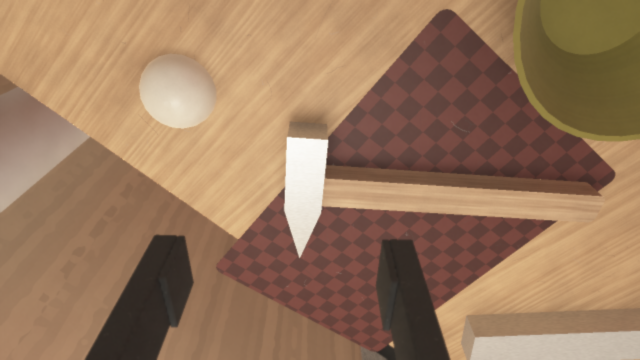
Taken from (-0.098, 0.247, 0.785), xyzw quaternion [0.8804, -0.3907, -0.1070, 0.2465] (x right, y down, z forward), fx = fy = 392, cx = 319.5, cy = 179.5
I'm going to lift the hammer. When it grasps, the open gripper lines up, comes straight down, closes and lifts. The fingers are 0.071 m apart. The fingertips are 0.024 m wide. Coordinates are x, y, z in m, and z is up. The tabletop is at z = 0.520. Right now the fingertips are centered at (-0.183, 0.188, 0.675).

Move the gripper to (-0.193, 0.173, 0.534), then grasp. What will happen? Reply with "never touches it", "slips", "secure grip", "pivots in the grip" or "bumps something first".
secure grip

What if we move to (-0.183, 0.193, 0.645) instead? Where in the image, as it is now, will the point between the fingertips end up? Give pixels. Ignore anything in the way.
(280, 208)

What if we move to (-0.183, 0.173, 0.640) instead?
(313, 225)

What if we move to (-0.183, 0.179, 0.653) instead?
(303, 236)

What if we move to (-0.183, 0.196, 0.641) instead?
(275, 199)
